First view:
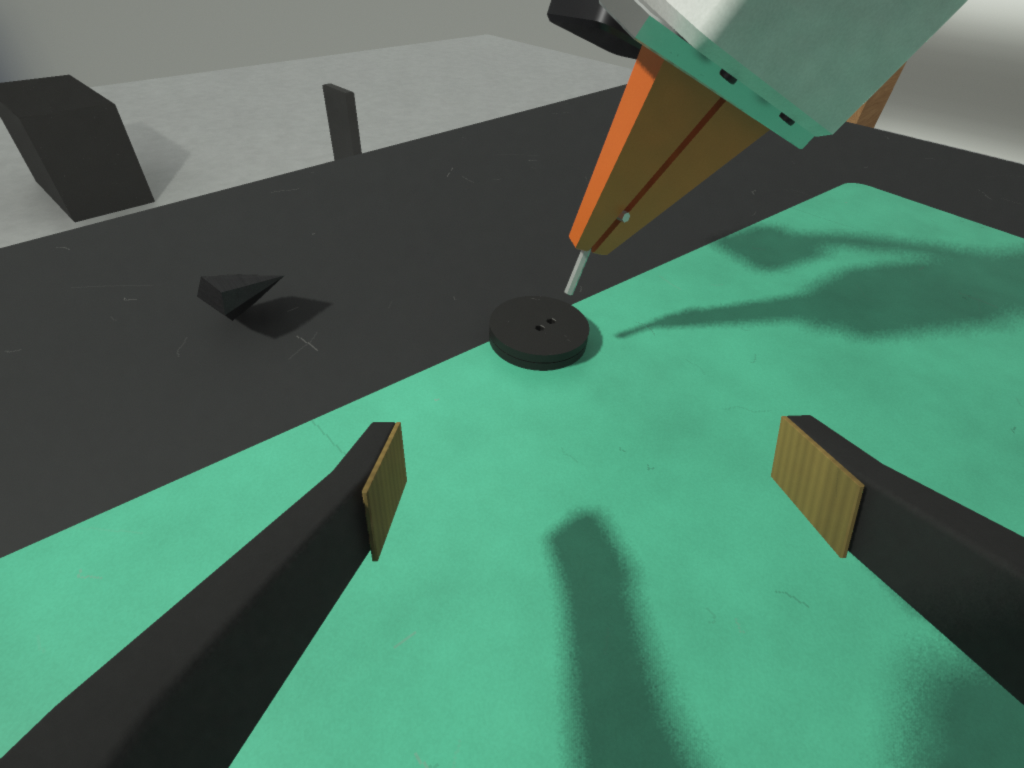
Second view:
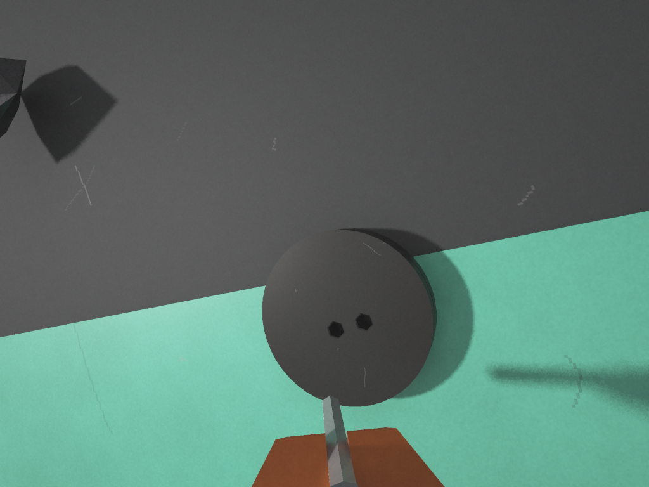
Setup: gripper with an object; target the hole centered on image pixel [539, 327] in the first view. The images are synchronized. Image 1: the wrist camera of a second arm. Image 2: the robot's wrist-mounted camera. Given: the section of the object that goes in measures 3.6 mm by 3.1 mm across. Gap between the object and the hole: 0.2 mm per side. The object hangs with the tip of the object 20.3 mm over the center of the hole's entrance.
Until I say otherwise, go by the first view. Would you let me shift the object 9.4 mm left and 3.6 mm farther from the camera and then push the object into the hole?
No. Swing the object's rear end 14° left and 19° closer to the camera, pivoting on its tip. Roll it 15° counterclockwise, as seen from its rear end. Then make that move, and guide it straight in.
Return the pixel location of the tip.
[568, 293]
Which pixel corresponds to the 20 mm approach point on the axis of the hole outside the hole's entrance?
[544, 286]
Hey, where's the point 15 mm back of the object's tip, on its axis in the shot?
[583, 256]
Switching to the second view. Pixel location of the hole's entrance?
[335, 330]
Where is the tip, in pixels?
[330, 404]
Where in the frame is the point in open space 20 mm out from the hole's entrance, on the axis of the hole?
[302, 357]
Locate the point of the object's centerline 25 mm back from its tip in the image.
[340, 467]
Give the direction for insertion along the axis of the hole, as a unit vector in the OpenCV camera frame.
[0.35, -0.07, 0.93]
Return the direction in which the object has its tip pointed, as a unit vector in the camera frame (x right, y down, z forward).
[-0.03, 0.05, 1.00]
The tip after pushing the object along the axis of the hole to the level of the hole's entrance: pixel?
[359, 367]
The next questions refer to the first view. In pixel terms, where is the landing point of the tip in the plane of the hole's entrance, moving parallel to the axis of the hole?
[561, 335]
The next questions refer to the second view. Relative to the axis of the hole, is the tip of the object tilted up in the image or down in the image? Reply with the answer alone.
down
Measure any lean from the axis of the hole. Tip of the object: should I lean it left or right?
Right.
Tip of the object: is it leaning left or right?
Left.
